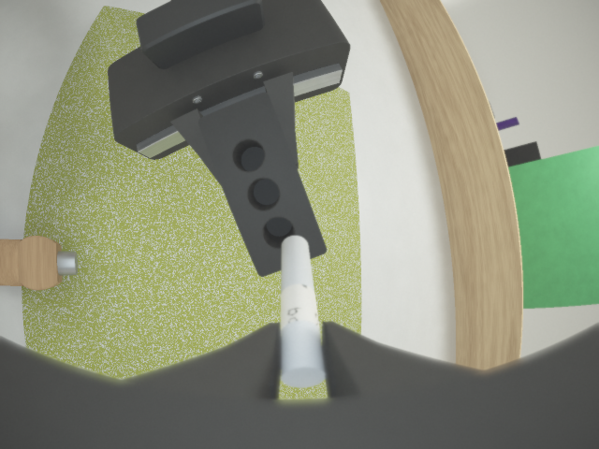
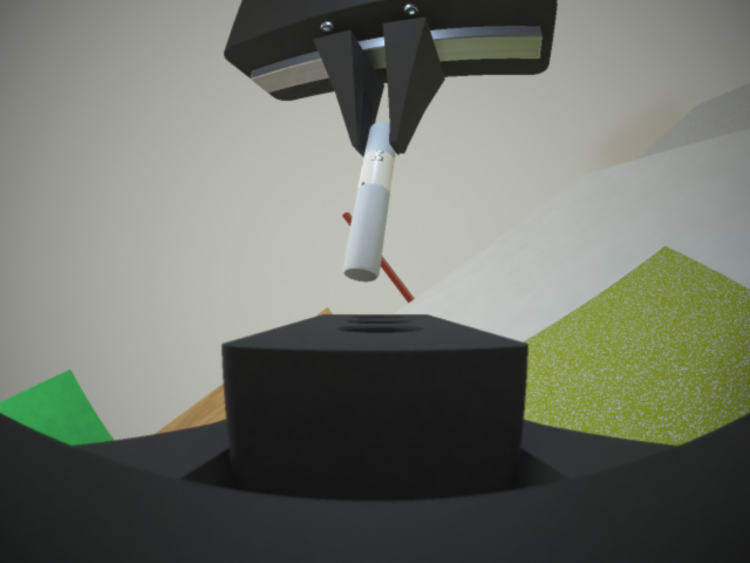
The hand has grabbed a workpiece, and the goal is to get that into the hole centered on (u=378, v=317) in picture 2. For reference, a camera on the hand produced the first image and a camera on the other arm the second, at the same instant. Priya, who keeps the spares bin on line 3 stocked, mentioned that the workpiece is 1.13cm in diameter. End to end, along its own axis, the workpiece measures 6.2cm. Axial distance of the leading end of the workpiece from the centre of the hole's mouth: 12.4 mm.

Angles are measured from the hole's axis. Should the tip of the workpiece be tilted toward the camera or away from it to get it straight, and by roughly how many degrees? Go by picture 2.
Away from the camera, 18°

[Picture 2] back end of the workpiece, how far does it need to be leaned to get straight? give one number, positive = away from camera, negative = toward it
-18°

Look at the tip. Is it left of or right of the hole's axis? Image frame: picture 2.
left

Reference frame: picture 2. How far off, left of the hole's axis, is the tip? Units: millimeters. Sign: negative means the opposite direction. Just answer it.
5.3

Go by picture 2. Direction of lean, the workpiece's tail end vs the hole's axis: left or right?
right

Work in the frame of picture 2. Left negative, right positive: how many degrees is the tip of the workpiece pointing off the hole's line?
-8°

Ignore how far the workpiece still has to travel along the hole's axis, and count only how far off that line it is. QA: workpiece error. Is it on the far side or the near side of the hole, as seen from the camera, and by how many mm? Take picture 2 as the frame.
Far side, 5.4 mm

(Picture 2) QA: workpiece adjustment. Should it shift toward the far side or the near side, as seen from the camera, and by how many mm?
Near side, 5.4 mm

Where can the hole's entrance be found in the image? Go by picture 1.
[278, 233]

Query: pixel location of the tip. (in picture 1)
[294, 245]

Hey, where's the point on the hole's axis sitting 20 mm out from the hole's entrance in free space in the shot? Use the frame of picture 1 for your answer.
[277, 242]

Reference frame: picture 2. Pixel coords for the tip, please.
[360, 275]

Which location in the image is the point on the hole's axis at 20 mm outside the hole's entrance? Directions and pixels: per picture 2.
[378, 247]

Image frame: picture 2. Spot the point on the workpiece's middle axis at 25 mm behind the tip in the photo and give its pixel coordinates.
[371, 207]

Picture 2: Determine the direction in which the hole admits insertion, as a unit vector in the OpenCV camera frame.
[0.00, 1.00, -0.05]

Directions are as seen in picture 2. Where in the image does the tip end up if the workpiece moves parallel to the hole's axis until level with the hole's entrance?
[360, 316]

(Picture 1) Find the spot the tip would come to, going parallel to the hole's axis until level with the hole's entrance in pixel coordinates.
[293, 239]

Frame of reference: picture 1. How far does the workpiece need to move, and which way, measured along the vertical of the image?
3.1 mm toward the top

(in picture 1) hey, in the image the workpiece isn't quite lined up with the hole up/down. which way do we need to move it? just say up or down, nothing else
up

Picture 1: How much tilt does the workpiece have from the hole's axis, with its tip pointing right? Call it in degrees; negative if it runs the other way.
1
